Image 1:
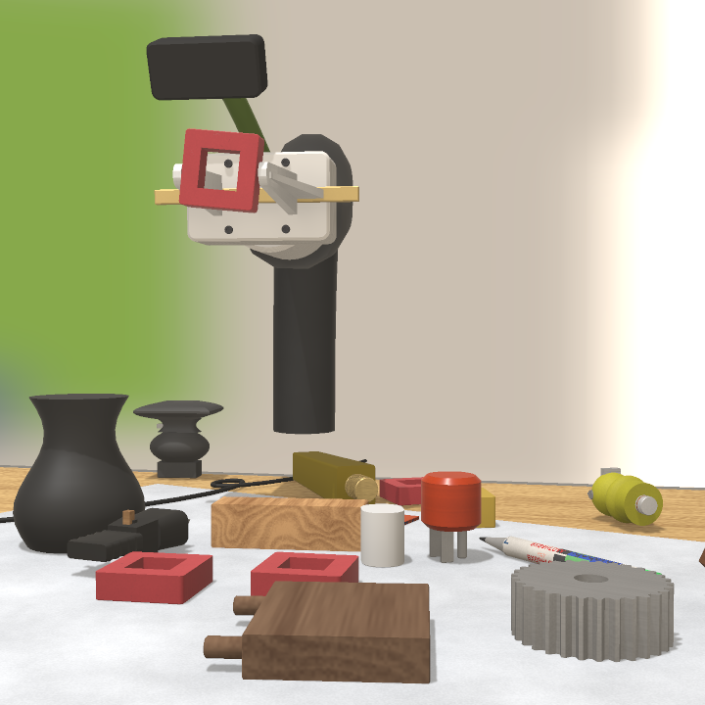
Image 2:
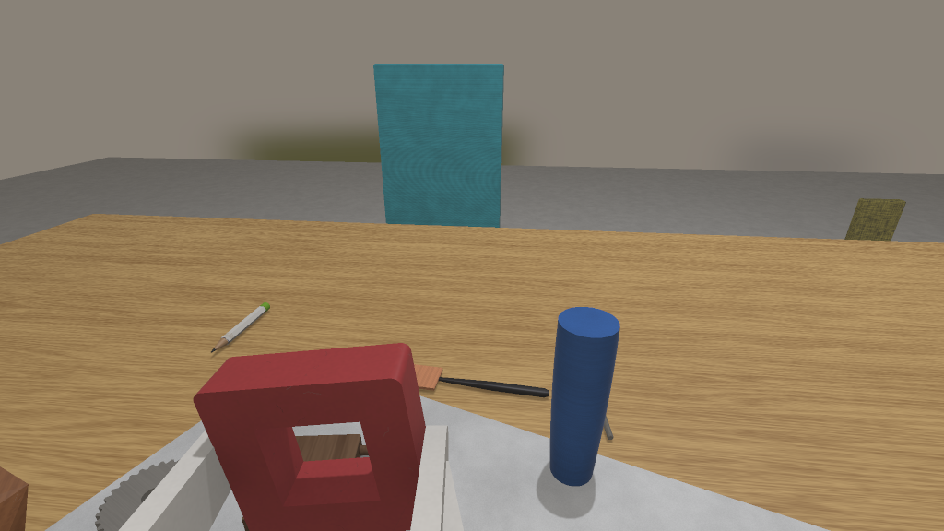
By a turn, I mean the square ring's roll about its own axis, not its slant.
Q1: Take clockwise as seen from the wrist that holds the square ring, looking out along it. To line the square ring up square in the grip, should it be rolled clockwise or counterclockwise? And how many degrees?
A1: 6° clockwise
